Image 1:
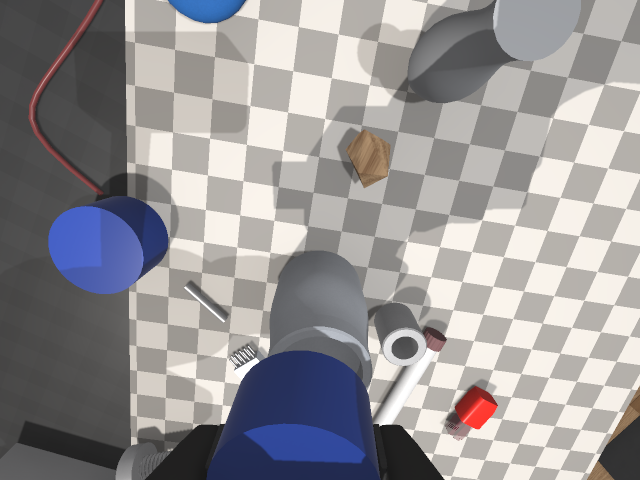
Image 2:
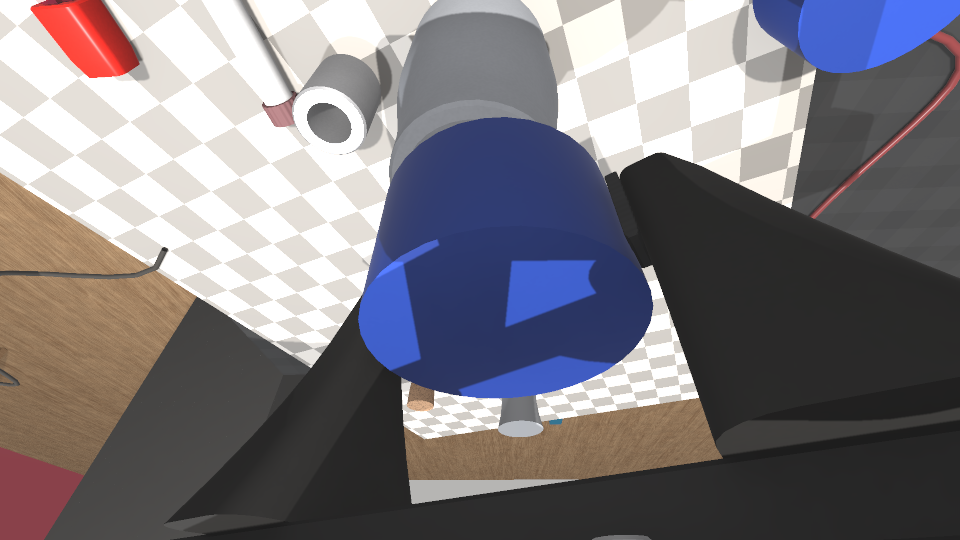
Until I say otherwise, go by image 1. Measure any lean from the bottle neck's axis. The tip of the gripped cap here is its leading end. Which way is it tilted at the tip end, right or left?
right
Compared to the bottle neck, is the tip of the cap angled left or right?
Right.
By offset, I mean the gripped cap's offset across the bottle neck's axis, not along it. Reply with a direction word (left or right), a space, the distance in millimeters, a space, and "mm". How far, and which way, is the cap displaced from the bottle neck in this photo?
left 6 mm
